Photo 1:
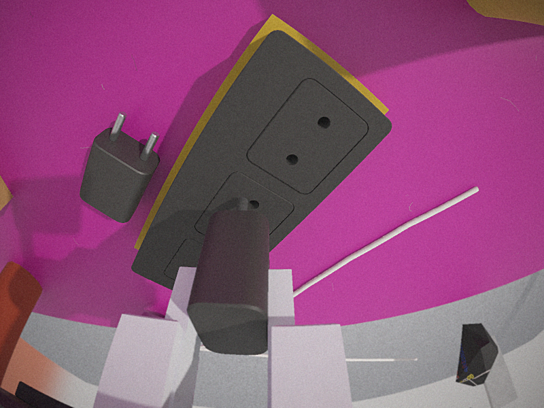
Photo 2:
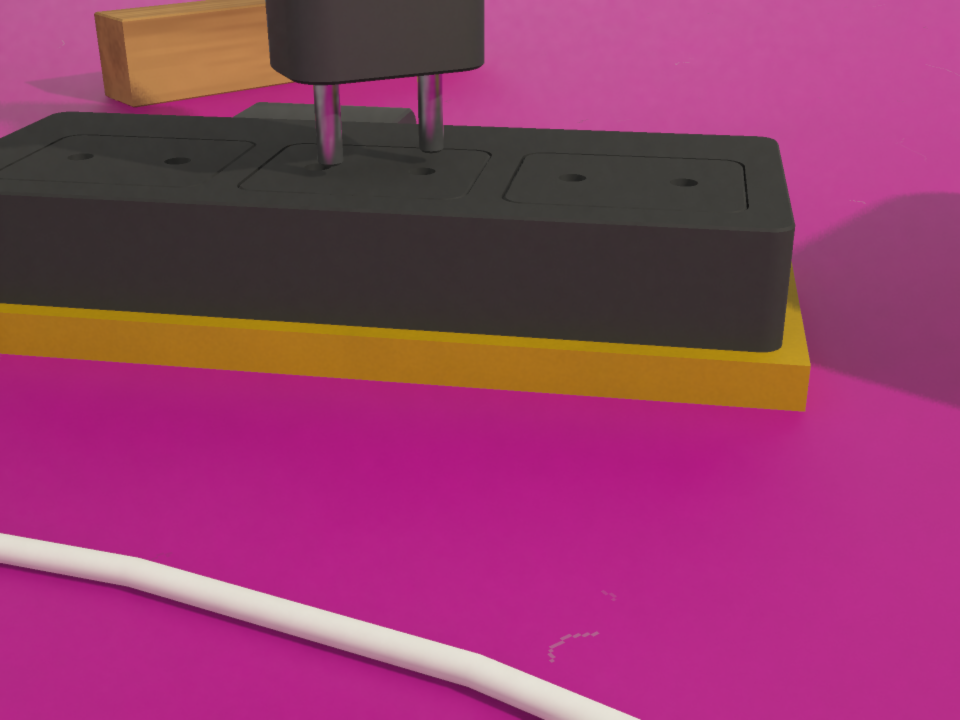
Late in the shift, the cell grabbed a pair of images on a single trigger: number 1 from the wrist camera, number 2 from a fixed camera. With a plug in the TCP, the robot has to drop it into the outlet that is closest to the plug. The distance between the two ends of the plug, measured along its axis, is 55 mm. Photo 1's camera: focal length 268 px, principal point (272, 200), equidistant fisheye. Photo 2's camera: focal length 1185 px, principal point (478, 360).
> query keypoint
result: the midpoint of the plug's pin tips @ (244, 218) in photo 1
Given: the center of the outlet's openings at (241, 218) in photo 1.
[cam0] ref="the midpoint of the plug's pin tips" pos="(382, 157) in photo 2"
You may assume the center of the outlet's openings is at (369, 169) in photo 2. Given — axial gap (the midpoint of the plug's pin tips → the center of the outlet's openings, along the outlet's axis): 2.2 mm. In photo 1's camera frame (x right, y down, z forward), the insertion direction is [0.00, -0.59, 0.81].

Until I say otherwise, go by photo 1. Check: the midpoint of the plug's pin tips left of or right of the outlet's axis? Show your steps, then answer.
Tip at (244, 218), outlet at (241, 218)
Gap along the axis ≈ 2.2 mm
Pushed straight in, it lands at (244, 215)
Its miss has a component of 2.4 px right
Scale that way ≈ 2.25 px/mm
Offset = 2.4 / 2.25 = 1.1 mm
Answer: Right

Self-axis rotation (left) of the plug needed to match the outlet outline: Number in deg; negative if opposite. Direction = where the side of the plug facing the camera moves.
-36

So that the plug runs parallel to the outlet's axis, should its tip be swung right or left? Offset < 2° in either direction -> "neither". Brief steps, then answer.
Tip at (244, 218)
50 mm back along its center line: (232, 322)
If it were straight, that would be at (232, 322)
The difference has a component of 0.0 px right
At about 3.27 px/mm, that's 0.0 / 3.27 = 0.0 mm
Its rear end leans asin(0.0 / 50) = 0° that way
Answer: neither

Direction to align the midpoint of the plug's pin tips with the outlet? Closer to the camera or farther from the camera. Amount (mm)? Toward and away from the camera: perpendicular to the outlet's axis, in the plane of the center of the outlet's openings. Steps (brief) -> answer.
Photo 1: tip at (244, 218), outlet at (241, 218)
Photo 2: tip at (382, 157), outlet at (369, 169)
Let g be the gap along the axis, d the offset away from photo 1's camera, and s the offset to the right in photo 1
s ≈ 1.1 mm
In photo 1 it looks -0.2 mm out along the axis: 0.65 g + 0.76 d - 0.01 s = -0.2
In photo 2 it looks 2.0 mm out along the axis: 0.96 g - 0.05 d - 0.26 s = 2.0
Solving: g = 2.3 mm, d = -2.2 mm
Answer: Farther, 2.2 mm
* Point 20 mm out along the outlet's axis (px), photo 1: (237, 251)
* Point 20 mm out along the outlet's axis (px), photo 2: (364, 54)
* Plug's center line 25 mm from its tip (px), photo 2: (375, 10)
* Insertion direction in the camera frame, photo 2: [0.01, 0.91, 0.42]
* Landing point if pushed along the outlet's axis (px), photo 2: (382, 169)
